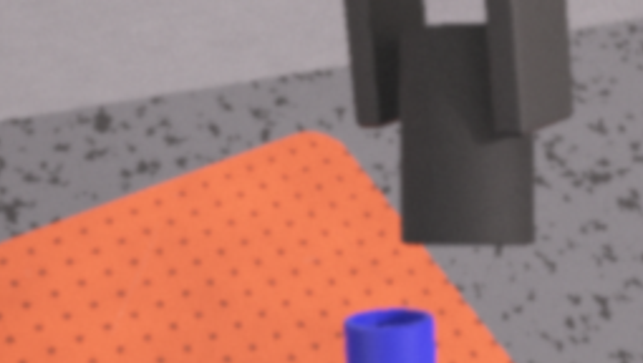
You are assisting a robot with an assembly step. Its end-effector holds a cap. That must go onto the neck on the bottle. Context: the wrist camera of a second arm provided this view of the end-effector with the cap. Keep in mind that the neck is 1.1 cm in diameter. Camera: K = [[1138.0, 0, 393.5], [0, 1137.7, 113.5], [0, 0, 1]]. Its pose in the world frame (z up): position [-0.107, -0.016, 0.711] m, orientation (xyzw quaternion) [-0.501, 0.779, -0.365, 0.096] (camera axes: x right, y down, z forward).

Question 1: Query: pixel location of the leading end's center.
[467, 244]
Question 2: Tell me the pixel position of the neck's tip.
[388, 317]
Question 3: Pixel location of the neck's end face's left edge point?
[343, 320]
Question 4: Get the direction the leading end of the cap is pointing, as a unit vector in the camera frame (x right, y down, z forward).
[0.00, 1.00, -0.09]
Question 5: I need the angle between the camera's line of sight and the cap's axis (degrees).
89 deg
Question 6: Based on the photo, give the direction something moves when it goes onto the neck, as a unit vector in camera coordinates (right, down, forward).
[0.05, 1.00, 0.05]
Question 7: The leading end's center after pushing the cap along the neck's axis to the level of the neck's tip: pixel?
[470, 295]
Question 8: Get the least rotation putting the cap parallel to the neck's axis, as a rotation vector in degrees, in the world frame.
[-5, -6, 4]
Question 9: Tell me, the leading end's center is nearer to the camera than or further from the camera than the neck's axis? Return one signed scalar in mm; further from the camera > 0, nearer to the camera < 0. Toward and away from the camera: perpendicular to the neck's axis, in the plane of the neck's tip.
+10.6
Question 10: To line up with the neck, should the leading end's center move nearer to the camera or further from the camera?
Nearer
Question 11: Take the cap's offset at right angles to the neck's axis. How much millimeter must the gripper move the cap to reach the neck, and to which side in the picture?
10.3 mm to the left
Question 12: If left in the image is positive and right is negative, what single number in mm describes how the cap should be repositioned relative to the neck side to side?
+10.3 mm
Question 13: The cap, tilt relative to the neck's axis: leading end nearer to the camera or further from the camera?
Nearer
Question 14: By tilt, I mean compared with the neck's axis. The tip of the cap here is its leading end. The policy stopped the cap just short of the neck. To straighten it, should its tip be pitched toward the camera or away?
Its tip should be pitched away from the camera.
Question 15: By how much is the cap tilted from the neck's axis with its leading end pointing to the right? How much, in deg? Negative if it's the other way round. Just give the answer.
-3
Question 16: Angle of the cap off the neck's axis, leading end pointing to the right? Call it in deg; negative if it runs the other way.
-3
